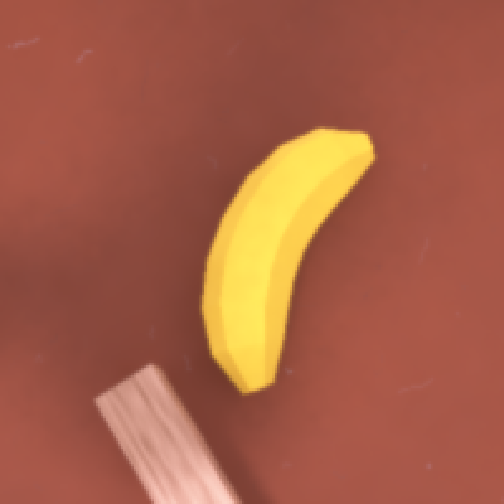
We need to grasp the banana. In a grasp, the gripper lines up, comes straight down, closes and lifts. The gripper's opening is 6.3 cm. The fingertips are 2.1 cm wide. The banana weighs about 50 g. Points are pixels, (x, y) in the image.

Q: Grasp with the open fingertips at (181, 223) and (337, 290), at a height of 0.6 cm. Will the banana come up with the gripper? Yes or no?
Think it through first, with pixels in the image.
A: Way in: clear.
The fingers overlap it by 2.1 cm from their tips.
Width at the pads: 3.3 cm
Once gripped, the pads press on it about 5° from head-on.
Weight: about 50 g
Center of mass: (274, 240), 0.8 cm horizontally from the middle of where it's gripped
The pads can hold that.
Answer: Yes
